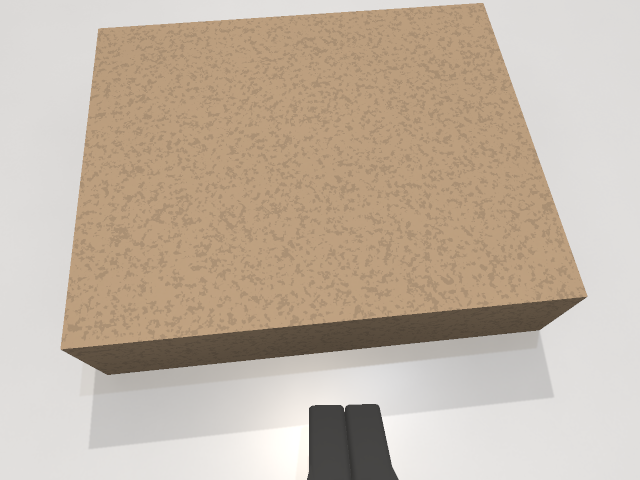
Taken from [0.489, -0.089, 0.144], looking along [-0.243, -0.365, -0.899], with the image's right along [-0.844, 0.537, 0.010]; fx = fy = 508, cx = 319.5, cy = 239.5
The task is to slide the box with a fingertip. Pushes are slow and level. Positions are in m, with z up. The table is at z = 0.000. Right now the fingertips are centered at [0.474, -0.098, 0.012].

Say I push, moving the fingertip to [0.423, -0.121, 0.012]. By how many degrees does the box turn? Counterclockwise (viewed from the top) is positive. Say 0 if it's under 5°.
20
